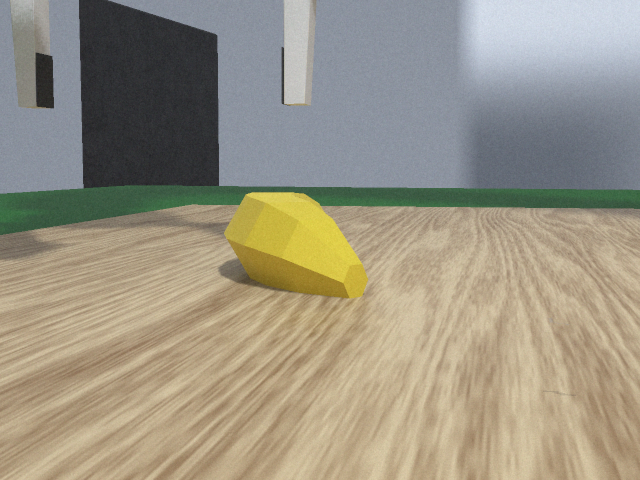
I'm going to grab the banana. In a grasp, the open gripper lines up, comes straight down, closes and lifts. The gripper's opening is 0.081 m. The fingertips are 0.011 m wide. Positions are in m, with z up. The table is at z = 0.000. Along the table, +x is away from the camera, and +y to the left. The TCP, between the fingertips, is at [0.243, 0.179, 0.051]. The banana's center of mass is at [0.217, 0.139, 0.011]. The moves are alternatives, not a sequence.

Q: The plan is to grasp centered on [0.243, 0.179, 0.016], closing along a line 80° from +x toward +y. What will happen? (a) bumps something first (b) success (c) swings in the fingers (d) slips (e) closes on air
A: a

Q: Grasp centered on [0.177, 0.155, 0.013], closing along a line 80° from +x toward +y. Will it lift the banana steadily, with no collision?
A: No

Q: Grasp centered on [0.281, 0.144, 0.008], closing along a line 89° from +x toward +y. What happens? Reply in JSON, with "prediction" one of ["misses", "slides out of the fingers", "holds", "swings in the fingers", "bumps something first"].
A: {"prediction": "misses"}

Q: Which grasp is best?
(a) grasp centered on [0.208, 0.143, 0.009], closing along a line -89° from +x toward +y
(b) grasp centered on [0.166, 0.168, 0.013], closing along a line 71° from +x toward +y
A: (a)

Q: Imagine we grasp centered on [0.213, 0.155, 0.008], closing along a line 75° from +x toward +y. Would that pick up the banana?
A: Yes.

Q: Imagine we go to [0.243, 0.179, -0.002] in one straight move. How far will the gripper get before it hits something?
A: About 0.028 m
